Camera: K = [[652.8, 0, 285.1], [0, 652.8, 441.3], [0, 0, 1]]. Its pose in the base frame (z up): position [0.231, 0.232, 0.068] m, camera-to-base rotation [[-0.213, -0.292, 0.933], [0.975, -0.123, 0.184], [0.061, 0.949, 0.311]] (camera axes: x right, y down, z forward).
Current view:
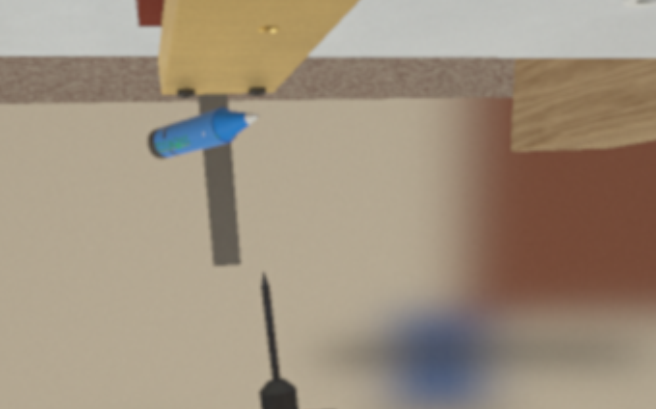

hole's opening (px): (269, 29)
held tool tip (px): (263, 272)
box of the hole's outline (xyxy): [259, 26, 278, 32]
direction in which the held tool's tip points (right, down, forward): [-0.11, -0.95, -0.30]
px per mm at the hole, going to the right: 5.8
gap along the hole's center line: 41 mm
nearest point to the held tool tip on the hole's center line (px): (283, 272)
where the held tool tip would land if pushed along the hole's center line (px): (247, 39)
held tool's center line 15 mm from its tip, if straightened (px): (268, 346)

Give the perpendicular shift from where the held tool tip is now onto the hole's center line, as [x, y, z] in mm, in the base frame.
[-6.1, 2.8, 0.0]

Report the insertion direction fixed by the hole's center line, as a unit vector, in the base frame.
[0.00, 0.00, -1.00]

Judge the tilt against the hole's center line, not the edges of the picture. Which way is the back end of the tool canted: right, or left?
It's canted right.

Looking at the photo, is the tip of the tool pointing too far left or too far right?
It's pointing too far left.

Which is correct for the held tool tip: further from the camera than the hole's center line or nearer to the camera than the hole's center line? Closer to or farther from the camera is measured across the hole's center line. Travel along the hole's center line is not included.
further

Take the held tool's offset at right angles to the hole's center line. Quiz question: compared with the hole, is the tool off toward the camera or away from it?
Away from it

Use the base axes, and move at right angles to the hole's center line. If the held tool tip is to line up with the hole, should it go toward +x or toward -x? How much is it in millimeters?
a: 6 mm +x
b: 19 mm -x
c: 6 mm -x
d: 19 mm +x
c
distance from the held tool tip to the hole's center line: 7 mm
